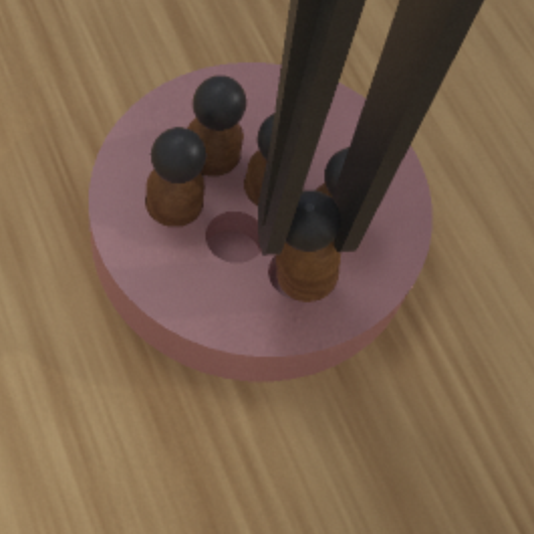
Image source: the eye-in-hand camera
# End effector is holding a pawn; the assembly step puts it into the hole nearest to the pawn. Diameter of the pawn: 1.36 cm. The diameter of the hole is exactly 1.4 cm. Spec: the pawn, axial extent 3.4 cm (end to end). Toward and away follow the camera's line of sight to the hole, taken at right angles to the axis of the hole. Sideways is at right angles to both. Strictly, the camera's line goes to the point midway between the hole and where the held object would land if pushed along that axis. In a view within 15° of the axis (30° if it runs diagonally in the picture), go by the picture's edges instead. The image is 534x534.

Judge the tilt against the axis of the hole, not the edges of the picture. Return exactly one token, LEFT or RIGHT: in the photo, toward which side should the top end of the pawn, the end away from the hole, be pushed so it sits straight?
RIGHT
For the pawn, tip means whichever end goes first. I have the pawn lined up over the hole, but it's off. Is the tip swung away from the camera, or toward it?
Away from the camera.
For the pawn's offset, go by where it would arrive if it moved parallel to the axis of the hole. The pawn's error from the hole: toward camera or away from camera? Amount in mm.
Toward camera, 2 mm.
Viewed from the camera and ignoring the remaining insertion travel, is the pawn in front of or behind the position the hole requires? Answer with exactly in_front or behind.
in_front
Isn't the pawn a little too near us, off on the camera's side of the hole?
Yes
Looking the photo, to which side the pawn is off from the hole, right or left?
Right
